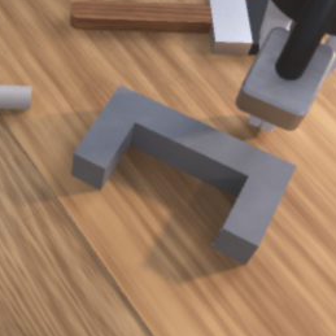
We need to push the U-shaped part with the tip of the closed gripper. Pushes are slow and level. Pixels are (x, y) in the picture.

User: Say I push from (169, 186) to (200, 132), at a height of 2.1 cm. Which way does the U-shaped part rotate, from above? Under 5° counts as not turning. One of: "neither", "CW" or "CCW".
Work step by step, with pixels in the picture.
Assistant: In the picture, it goes mostly up.
The center of mass is at (184, 161). Projected to the push's height, it's at (187, 155).
The push's line passes through the center of mass.
Pushing up, through the center of mass, slides it with almost no turn.
Answer: neither
